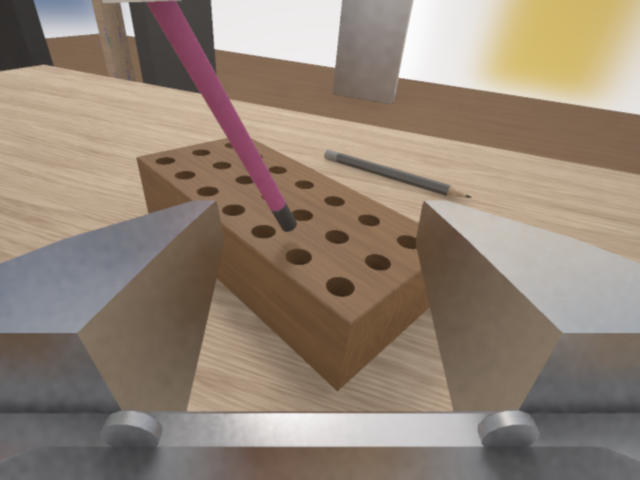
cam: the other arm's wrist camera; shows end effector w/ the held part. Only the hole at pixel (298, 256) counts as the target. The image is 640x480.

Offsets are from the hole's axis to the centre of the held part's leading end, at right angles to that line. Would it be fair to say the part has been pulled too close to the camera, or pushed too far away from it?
pushed

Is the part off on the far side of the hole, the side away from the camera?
Yes

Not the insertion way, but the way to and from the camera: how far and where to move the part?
13.1 mm closer to the camera

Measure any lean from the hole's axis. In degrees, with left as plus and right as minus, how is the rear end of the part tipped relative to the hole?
+25°

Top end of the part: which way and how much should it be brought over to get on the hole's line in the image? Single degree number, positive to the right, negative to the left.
25°

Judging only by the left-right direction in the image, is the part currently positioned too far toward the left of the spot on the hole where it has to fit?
Yes

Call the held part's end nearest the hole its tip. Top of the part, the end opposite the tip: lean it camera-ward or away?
Away
